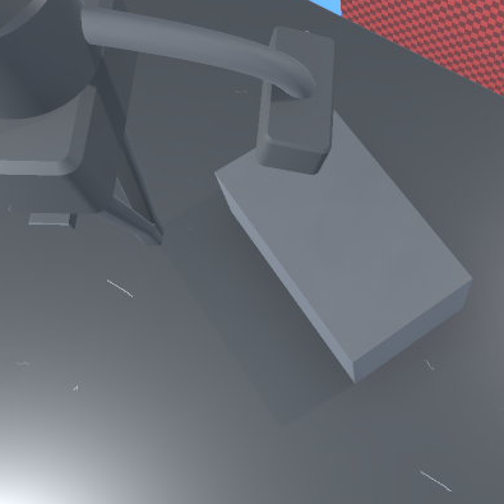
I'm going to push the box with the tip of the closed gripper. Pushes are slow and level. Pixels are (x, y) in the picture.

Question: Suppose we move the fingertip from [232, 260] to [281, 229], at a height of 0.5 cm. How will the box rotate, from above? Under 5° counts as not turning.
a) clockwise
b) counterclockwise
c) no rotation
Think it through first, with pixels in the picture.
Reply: In the picture, it goes mostly right.
The center of mass is at [342, 242]. Projected to the push's height, it's at [343, 256].
The push's line passes above the center of mass.
Pushing right, above the center of mass, turns it clockwise.
Answer: a
